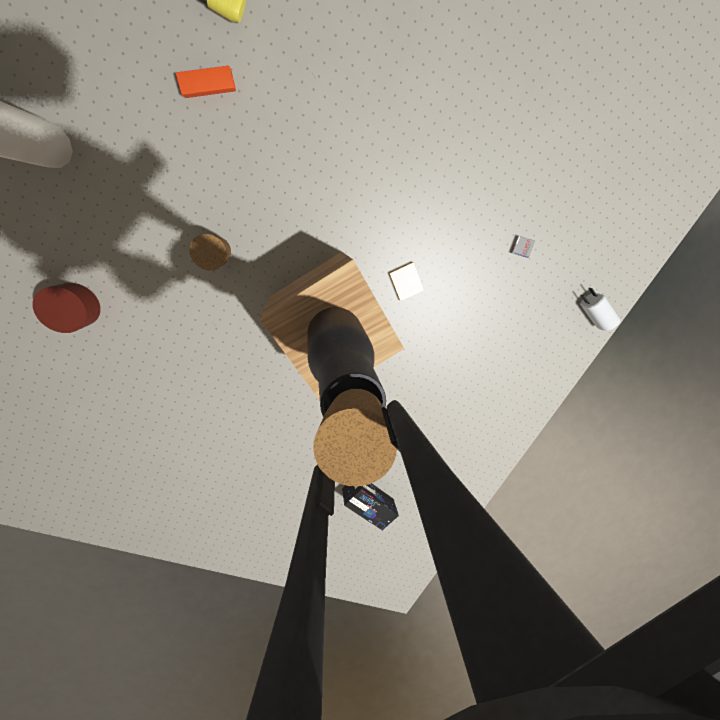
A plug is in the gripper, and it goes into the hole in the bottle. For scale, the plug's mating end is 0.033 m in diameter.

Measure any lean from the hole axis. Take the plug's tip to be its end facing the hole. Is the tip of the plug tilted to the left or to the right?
The tip is tilted to the right.
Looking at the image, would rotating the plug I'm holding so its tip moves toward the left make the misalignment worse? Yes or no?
No
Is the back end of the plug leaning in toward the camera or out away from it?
toward
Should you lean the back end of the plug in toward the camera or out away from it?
away
